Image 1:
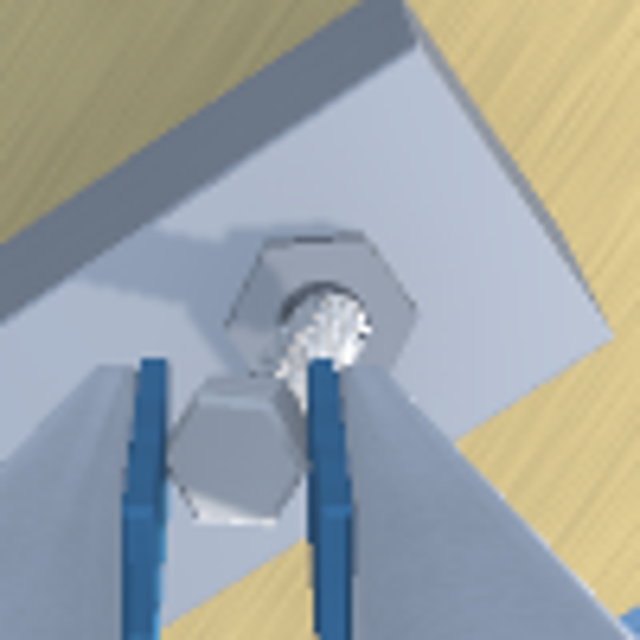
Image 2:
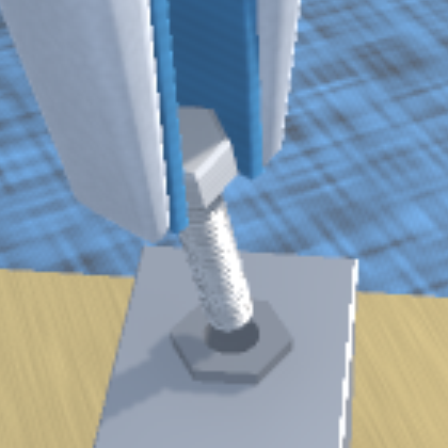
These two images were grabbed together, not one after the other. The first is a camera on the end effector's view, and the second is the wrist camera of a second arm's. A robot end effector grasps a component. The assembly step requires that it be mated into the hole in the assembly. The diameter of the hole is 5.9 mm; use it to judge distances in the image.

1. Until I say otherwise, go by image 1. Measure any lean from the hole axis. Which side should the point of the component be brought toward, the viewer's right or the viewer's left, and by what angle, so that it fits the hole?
The viewer's left, 15°

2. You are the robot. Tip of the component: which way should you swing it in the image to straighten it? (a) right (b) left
b

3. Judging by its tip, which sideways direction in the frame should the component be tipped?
Left

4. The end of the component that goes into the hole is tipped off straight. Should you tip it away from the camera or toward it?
away
